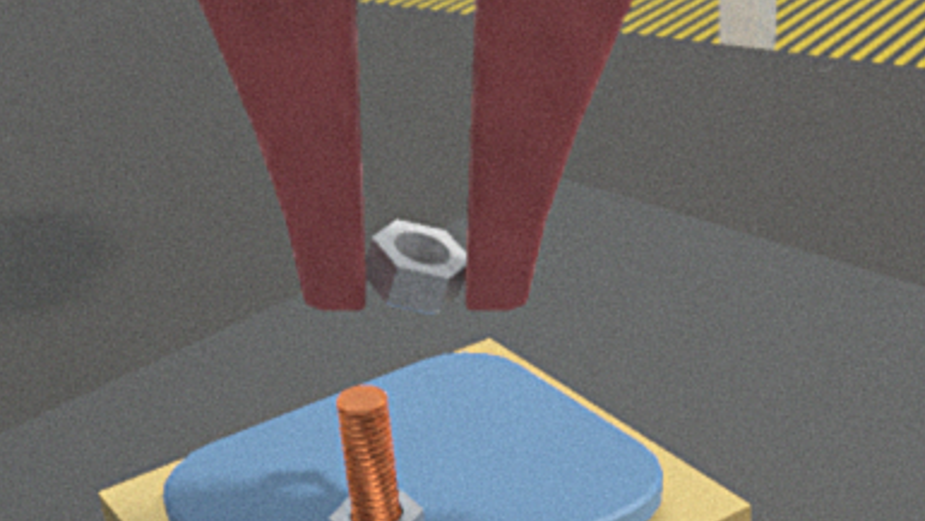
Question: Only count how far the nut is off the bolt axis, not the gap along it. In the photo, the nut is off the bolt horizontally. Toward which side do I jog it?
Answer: The left side

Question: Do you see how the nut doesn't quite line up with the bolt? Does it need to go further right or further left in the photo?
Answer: It needs to go further left.

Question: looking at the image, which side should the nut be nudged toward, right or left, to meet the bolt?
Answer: left

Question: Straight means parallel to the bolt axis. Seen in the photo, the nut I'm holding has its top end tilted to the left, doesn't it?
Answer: No

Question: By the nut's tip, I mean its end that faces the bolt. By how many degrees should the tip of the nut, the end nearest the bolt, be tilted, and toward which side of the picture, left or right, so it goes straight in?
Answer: 20.7° to the right

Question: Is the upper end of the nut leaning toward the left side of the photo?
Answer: No

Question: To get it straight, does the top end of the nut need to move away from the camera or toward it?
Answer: Away

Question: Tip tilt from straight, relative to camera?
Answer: 8.1° away from the camera.

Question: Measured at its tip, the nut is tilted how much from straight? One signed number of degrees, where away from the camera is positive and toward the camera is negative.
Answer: +8.1°
